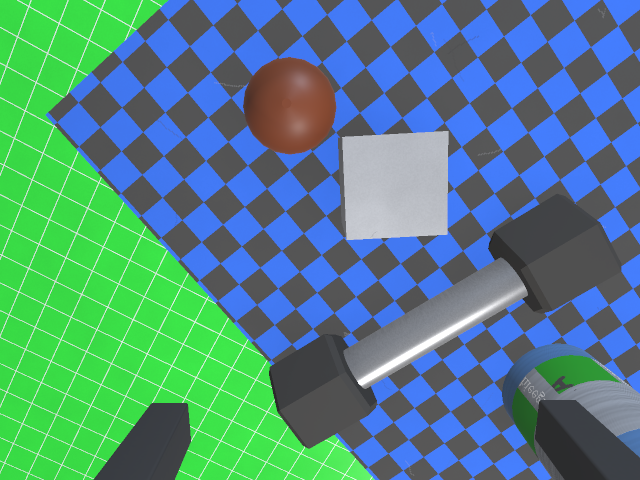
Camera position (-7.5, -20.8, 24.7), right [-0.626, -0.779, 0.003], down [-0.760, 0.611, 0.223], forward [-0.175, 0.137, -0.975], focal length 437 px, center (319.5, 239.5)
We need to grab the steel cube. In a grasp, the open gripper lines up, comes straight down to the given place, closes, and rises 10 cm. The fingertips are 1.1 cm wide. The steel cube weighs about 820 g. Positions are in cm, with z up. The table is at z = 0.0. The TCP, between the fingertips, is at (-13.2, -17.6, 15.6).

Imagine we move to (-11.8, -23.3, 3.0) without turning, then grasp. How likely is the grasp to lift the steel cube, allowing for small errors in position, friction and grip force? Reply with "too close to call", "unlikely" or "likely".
likely

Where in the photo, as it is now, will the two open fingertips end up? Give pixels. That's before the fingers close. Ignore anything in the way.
(328, 177) and (494, 176)

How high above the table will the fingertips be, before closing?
3.0 cm

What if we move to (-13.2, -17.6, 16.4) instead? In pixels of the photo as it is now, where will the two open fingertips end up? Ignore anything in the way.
(178, 446) and (555, 443)

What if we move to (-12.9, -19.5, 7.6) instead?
(276, 267) and (476, 266)

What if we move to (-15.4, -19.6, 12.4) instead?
(315, 368) and (579, 366)
